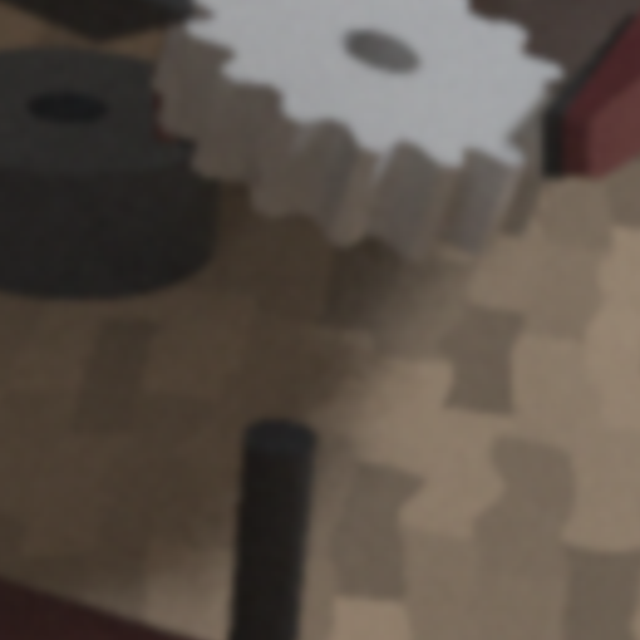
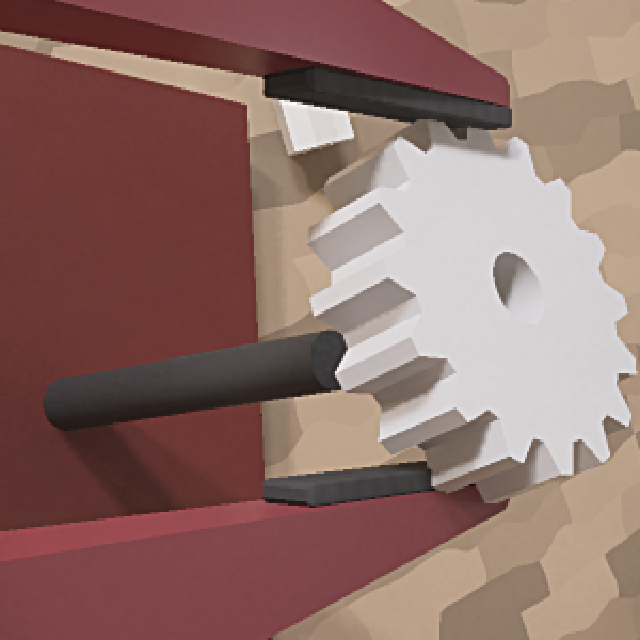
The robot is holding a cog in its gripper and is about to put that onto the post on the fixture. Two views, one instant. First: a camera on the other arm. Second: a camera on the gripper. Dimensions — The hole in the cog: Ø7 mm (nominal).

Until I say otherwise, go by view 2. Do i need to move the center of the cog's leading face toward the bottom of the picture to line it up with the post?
Yes
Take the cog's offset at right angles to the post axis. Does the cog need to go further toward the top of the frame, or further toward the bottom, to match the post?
Further toward the bottom
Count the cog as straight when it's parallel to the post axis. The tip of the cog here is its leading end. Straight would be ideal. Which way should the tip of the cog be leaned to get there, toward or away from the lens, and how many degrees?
Away from the lens, 2°
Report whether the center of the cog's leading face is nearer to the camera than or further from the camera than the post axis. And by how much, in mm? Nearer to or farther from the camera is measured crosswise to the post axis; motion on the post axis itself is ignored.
8.9 mm nearer
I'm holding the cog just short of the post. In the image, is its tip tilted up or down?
Down
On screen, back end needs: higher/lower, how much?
Lower, 13°
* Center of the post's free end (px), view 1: [280, 436]
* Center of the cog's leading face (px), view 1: [349, 143]
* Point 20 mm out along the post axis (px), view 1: [298, 222]
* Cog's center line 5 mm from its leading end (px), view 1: [366, 91]
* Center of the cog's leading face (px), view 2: [447, 322]
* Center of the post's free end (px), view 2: [333, 360]
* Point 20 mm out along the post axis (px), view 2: [477, 336]
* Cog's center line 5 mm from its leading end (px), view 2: [488, 303]
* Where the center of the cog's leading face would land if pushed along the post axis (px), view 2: [270, 353]
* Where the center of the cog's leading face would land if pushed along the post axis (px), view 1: [325, 395]
